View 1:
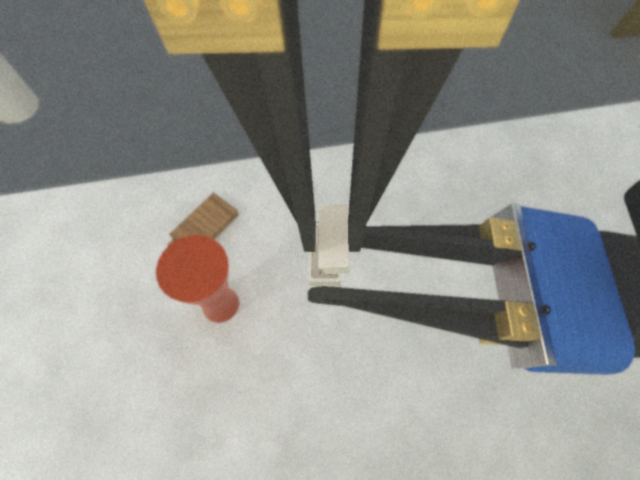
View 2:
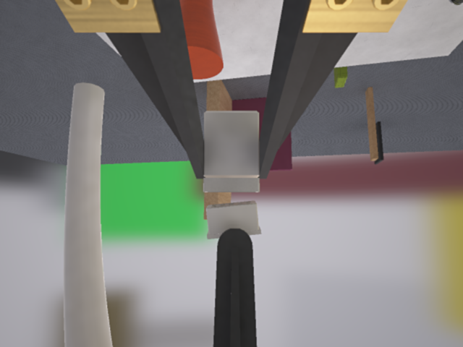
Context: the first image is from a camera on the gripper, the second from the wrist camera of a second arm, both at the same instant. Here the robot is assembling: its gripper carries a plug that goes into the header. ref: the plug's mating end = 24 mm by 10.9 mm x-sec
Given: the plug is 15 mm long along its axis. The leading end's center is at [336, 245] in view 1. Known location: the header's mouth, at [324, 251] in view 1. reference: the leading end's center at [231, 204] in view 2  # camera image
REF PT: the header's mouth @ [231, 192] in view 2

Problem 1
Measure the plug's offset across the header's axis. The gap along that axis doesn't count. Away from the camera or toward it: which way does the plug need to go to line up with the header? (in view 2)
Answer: away

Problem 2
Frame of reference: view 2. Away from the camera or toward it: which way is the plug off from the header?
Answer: toward

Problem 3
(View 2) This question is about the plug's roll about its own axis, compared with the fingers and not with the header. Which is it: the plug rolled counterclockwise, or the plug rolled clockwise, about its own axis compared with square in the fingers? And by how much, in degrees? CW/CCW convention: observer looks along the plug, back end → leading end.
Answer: 0.3 degrees counterclockwise

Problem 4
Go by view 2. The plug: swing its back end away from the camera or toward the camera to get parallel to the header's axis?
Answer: Toward

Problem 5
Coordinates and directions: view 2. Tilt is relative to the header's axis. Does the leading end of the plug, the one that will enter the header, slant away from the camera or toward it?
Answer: toward

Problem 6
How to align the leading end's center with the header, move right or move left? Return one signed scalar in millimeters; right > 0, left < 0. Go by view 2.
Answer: 0.1

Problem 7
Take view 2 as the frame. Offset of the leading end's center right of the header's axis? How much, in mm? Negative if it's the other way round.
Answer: -0.1
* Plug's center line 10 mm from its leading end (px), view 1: [334, 238]
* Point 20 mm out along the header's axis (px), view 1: [323, 232]
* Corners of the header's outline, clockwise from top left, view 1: [312, 225], [338, 225], [338, 278], [311, 278]
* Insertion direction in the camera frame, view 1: [0.03, 0.40, 0.92]
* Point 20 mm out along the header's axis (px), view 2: [231, 232]
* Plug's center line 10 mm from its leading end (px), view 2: [233, 224]
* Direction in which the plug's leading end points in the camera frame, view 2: [-0.10, -0.99, -0.03]
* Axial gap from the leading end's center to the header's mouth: 6.0 mm
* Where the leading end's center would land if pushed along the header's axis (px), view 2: [231, 191]
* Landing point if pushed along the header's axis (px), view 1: [336, 251]
